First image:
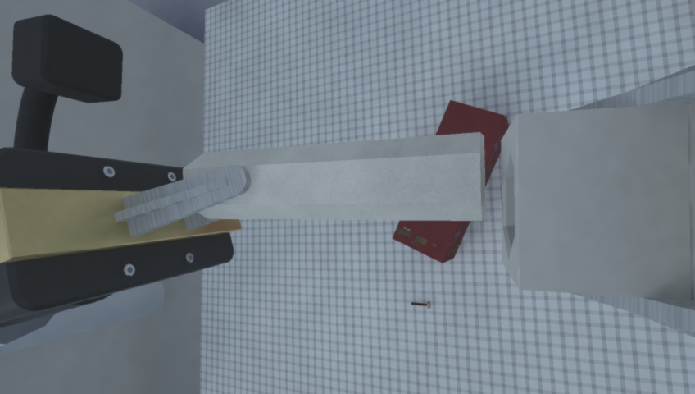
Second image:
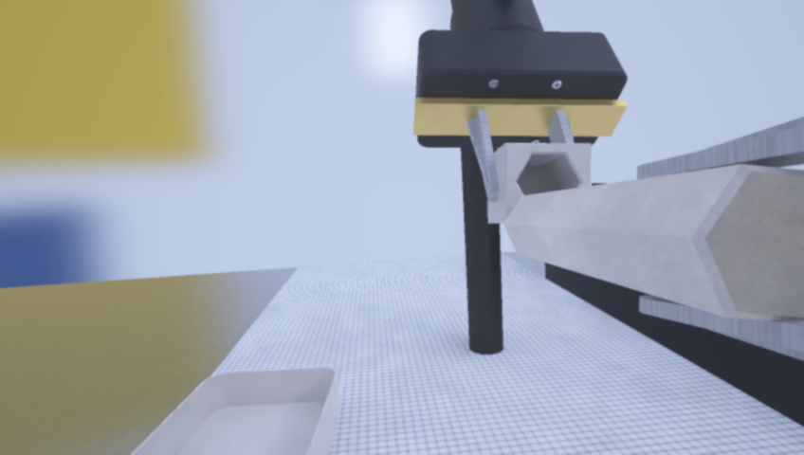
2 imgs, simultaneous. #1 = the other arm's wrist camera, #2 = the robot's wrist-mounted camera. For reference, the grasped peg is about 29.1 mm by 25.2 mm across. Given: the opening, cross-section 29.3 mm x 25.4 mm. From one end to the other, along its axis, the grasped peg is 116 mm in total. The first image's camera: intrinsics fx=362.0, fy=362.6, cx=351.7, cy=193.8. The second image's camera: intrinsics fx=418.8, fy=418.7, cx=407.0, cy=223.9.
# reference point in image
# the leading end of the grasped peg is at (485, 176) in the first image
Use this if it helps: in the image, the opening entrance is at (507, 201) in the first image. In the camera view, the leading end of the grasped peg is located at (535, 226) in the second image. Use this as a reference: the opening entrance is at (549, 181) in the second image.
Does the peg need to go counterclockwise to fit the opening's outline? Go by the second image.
Yes
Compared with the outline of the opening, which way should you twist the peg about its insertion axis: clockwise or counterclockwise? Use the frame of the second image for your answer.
Twist it counterclockwise.
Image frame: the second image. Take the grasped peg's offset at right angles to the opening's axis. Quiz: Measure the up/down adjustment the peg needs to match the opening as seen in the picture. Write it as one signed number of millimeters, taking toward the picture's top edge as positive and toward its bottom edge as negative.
+17.8 mm
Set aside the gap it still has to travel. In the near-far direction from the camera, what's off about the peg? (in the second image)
It's too near the camera.
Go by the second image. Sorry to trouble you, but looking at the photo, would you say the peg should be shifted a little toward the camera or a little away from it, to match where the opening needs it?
away
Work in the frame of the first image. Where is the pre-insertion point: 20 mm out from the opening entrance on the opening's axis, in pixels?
(432, 201)
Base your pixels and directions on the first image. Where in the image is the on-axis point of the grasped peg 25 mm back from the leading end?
(409, 179)
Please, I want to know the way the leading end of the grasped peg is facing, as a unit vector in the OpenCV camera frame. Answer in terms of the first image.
[0.94, -0.02, -0.35]
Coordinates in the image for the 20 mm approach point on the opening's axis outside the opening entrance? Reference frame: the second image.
(567, 174)
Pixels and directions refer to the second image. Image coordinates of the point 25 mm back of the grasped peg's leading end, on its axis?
(558, 227)
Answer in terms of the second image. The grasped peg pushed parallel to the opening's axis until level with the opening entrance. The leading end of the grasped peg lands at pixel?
(531, 226)
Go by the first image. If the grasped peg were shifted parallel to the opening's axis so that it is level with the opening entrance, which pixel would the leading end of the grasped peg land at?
(500, 176)
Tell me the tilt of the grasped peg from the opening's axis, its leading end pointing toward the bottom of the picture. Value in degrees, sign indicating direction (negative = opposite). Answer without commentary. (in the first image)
-1
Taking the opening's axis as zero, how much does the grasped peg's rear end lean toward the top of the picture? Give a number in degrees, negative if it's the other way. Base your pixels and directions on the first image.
-1
